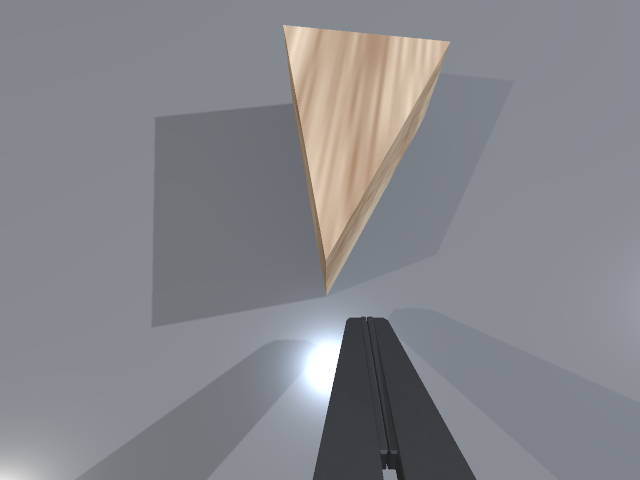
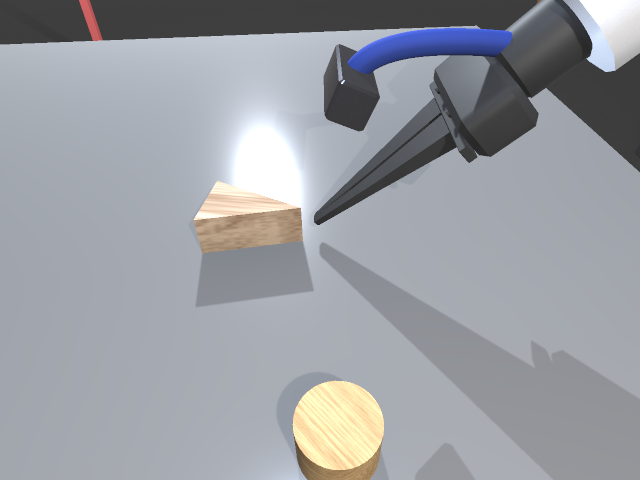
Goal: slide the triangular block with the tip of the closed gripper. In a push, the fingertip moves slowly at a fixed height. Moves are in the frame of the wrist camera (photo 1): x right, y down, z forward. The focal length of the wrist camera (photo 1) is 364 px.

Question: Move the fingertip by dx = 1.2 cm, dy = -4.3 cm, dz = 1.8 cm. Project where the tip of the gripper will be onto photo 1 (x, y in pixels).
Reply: (396, 173)

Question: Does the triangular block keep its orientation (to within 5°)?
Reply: Yes
